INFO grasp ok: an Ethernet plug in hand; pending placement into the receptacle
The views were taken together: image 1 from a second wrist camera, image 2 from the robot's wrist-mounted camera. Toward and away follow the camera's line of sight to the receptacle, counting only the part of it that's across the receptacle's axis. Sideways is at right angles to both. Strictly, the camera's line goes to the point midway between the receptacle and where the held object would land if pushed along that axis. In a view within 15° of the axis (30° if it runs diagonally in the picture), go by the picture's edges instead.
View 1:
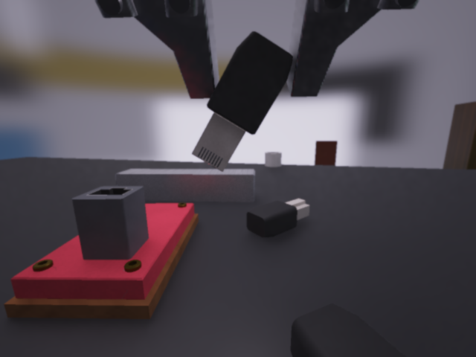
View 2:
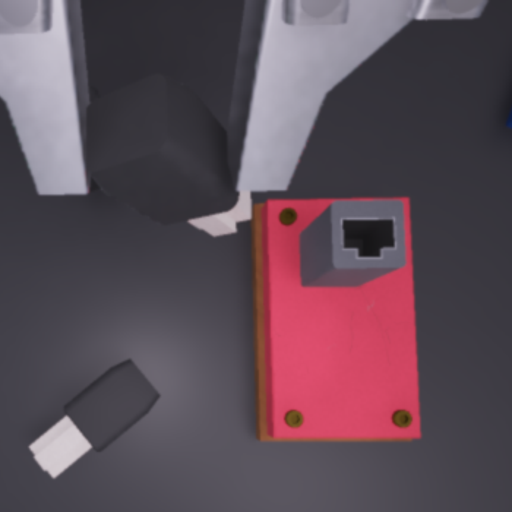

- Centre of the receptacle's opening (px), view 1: x=110, y=192
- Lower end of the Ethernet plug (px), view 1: x=208, y=162
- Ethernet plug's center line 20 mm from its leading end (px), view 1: x=238, y=108
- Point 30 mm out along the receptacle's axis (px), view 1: x=98, y=104
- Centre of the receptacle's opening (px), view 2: x=368, y=233
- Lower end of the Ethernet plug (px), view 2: x=224, y=209
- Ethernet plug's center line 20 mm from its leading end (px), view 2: x=184, y=175
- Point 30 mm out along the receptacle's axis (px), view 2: x=458, y=175
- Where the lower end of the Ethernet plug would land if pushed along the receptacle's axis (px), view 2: x=216, y=226
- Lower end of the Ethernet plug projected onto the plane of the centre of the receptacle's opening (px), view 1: x=209, y=193

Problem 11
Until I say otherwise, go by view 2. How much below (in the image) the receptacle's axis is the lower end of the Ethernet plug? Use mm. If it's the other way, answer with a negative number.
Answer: -2.1

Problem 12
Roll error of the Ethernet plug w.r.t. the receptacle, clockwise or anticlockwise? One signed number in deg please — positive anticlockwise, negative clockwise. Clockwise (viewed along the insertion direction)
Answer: 0

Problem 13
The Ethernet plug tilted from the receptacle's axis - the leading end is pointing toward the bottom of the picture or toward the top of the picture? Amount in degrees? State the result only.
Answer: 2 degrees up

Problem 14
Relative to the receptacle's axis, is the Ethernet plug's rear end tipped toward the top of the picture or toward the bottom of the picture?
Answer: Down

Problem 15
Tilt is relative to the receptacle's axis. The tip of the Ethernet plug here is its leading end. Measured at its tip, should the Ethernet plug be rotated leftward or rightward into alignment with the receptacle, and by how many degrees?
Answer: Leftward, 31°
